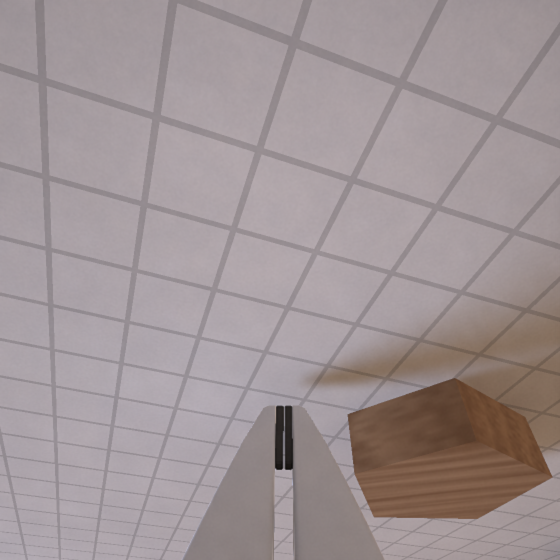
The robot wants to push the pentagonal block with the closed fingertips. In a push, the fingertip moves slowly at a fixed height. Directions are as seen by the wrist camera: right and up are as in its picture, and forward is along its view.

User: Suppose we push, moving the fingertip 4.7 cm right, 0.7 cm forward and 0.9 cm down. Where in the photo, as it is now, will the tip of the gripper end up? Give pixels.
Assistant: (449, 432)

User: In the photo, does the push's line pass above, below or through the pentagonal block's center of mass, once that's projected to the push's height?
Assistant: Above it

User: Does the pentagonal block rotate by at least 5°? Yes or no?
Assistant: Yes
